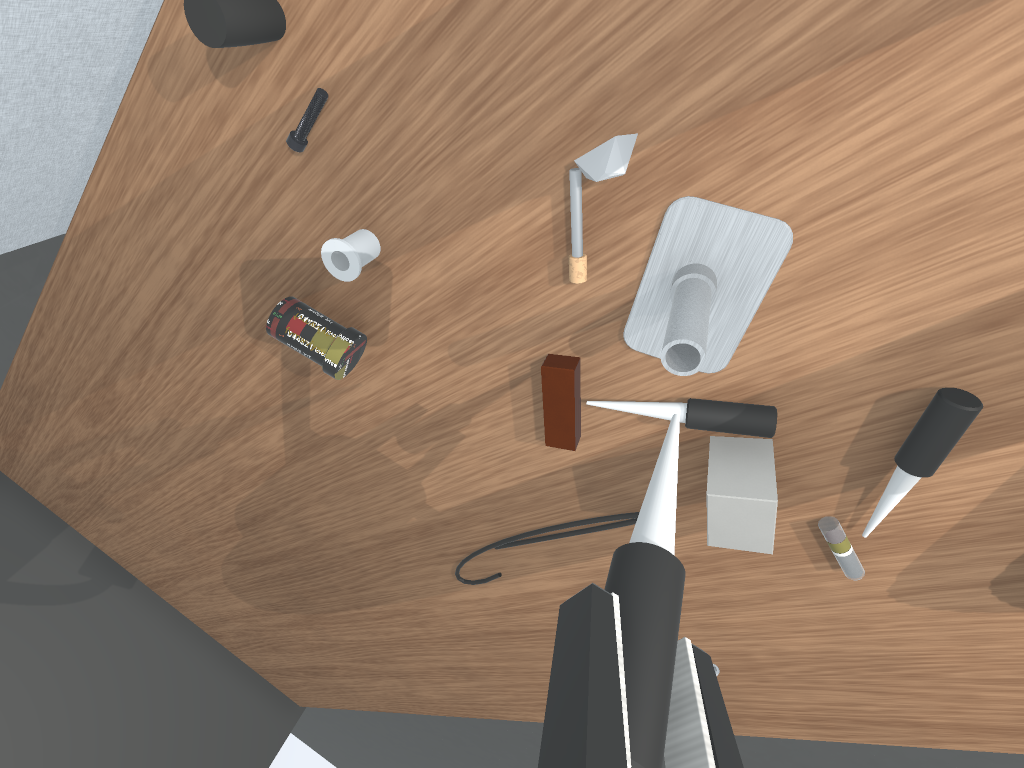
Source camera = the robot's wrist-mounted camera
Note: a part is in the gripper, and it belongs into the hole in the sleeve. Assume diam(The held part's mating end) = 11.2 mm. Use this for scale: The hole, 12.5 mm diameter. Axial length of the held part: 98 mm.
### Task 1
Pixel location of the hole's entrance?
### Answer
[682, 358]

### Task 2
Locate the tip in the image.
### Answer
[676, 416]

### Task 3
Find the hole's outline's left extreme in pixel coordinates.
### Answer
[665, 355]

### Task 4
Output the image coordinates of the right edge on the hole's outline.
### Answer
[700, 360]

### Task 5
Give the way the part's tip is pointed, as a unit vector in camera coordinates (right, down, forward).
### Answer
[0.35, -0.58, 0.74]

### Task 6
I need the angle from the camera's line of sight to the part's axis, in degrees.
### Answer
39.2°

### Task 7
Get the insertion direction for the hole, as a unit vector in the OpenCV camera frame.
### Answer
[0.34, -0.56, 0.76]

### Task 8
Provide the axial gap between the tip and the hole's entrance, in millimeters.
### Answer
36.8 mm

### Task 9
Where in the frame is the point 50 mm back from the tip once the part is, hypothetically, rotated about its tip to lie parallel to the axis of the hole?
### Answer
[657, 544]

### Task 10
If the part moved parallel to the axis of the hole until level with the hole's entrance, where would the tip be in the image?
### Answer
[685, 356]

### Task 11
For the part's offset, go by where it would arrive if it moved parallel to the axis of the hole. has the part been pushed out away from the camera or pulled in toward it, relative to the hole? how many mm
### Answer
pulled in toward the camera, 0.9 mm

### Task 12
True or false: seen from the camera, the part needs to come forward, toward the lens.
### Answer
False

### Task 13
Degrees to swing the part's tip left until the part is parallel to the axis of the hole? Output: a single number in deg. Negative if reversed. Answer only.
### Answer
1.2

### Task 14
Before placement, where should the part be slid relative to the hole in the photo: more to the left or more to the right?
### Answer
It should be slid more to the left.

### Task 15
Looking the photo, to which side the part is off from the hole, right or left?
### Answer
Right

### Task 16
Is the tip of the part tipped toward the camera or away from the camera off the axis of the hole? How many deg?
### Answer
Toward, 1.2°

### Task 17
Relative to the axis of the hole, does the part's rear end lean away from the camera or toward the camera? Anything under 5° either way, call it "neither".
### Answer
neither
